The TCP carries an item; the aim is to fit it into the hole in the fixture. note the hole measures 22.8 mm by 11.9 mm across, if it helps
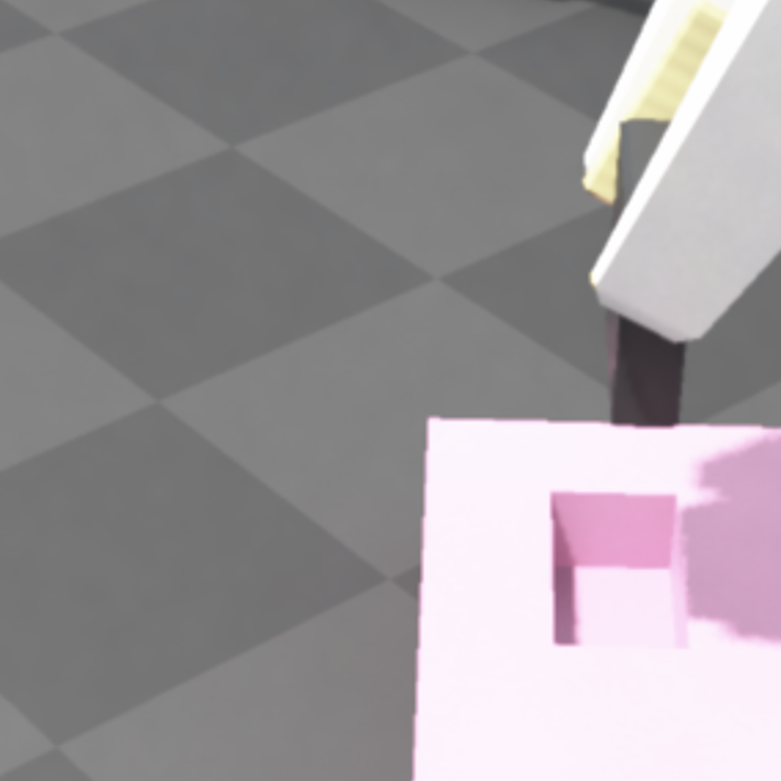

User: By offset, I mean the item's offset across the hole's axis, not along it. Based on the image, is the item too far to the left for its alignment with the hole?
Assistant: No
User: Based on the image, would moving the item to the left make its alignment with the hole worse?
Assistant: No
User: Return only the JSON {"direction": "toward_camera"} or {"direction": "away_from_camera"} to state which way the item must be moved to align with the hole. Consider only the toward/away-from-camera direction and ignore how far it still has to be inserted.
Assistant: {"direction": "away_from_camera"}
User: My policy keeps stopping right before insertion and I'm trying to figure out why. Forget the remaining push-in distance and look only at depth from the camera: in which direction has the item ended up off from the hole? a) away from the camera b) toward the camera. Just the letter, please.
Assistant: b
